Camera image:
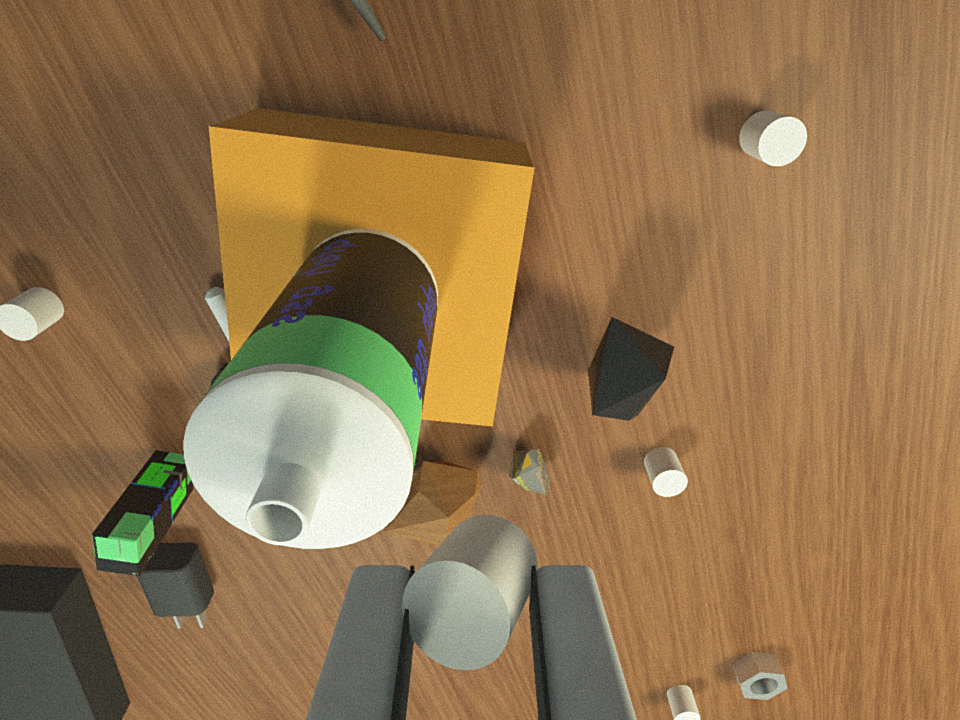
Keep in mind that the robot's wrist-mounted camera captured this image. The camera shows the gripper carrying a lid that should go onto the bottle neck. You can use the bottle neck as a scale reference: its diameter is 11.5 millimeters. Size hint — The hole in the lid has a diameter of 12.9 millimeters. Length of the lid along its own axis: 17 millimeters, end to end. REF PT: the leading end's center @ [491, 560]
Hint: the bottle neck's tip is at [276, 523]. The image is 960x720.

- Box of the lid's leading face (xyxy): [446, 514, 537, 605]
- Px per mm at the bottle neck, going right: 5.6
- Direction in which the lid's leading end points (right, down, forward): [0.31, -0.12, 0.94]
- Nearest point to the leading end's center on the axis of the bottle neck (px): [257, 570]
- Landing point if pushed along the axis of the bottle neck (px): [490, 513]

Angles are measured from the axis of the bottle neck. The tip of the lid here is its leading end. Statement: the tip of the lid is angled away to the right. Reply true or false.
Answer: true

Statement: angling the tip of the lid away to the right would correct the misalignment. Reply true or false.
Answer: false

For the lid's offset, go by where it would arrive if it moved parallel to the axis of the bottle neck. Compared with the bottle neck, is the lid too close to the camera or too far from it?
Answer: Too close

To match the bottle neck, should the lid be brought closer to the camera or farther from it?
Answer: Farther

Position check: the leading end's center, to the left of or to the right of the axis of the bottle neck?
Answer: Right

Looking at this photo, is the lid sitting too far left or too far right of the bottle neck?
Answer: It's sitting too far right.

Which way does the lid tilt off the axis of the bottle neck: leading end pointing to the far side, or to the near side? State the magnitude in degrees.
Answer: 17.8 degrees to the far side

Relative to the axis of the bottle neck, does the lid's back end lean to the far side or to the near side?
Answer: Near side
